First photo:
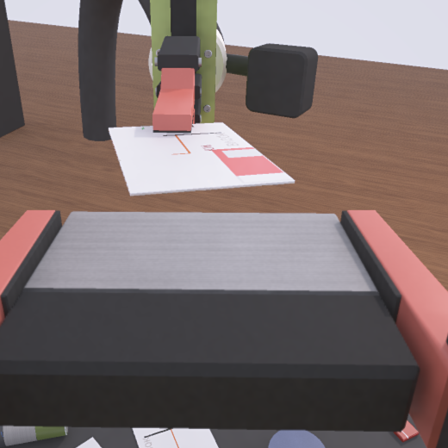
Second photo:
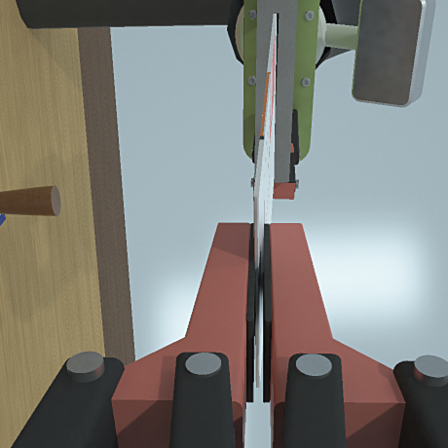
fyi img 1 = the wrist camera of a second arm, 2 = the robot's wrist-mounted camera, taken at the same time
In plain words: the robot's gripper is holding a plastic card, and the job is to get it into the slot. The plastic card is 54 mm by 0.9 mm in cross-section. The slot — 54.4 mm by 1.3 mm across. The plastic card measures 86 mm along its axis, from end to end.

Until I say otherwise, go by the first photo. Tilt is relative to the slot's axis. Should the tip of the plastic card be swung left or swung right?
It should be swung left.

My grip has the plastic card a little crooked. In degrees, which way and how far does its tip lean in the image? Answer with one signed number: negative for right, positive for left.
-15.0°

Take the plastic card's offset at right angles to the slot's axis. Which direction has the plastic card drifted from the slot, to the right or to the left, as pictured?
It has drifted to the right.

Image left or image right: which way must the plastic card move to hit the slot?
Image left

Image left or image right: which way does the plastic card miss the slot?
Image right
